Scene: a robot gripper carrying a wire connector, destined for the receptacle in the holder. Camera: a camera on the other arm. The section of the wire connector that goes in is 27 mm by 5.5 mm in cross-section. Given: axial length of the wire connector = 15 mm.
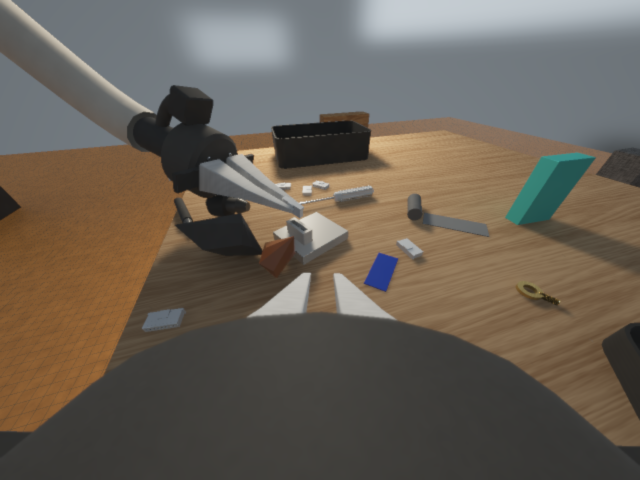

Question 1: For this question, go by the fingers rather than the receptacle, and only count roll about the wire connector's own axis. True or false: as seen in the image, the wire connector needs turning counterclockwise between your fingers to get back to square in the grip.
True
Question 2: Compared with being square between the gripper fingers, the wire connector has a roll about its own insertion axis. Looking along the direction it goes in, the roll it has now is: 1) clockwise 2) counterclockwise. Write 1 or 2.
1
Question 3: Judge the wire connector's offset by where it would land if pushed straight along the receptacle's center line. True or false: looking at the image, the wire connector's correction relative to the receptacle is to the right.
True
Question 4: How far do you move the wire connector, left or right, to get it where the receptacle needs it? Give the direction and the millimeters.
5 mm right
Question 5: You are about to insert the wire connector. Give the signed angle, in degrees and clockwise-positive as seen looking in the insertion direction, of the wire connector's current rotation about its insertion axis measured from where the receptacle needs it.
-11°
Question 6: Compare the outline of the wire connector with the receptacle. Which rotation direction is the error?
Counterclockwise
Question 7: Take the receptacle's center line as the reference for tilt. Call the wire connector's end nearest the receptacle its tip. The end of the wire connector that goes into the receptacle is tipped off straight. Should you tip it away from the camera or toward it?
toward
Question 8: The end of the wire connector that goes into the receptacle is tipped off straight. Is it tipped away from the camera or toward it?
away
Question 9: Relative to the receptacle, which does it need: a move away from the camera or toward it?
toward
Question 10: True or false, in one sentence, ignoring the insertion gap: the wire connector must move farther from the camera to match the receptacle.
False, it must not move farther from the camera.
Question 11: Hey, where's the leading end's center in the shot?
x=293, y=212
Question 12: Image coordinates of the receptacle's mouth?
x=298, y=225
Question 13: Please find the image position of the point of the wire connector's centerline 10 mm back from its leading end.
x=292, y=205
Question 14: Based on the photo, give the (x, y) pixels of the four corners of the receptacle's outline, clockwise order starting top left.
x=289, y=221, x=293, y=219, x=308, y=229, x=304, y=231
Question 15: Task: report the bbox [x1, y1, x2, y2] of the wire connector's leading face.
[283, 205, 303, 218]
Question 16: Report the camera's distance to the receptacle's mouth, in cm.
25.1 cm
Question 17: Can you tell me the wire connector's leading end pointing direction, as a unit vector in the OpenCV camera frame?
[-0.08, 0.65, 0.76]
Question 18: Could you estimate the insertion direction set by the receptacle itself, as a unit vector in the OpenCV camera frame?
[0.02, 0.78, 0.62]
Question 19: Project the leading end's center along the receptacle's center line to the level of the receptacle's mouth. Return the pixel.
x=293, y=217
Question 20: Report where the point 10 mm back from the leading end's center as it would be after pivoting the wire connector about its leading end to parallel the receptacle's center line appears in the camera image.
x=292, y=204
